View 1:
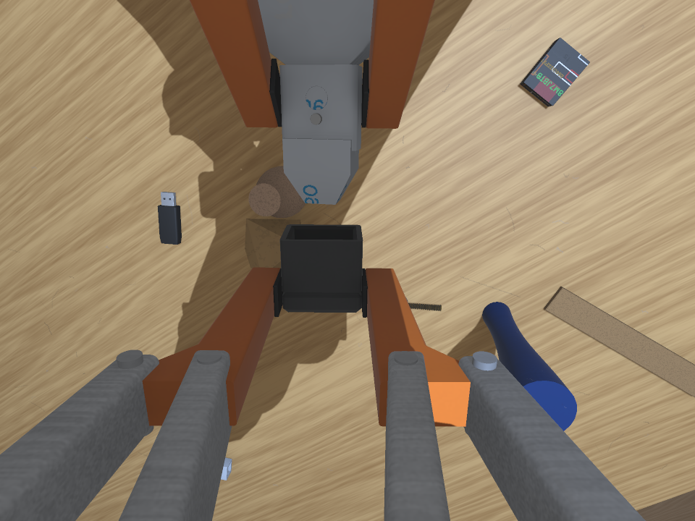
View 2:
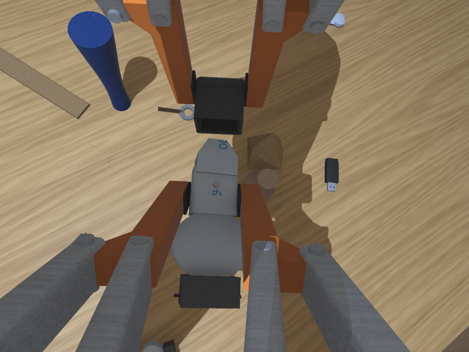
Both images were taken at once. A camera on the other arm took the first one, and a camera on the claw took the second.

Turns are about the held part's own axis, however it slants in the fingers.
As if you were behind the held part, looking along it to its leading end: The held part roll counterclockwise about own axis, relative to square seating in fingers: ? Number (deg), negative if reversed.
-11

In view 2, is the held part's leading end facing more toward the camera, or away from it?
away
